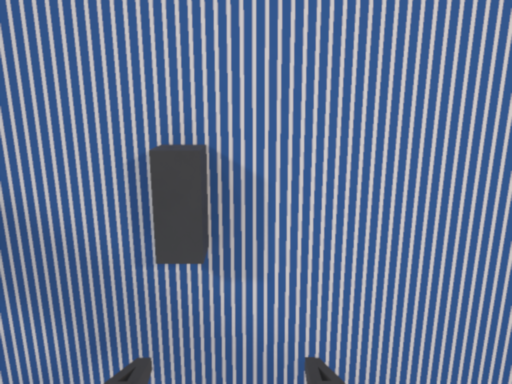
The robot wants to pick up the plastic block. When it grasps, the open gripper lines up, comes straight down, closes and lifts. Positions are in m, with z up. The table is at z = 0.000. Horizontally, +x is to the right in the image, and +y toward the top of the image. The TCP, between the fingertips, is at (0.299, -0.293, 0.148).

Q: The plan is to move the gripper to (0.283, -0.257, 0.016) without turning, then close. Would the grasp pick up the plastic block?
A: No.
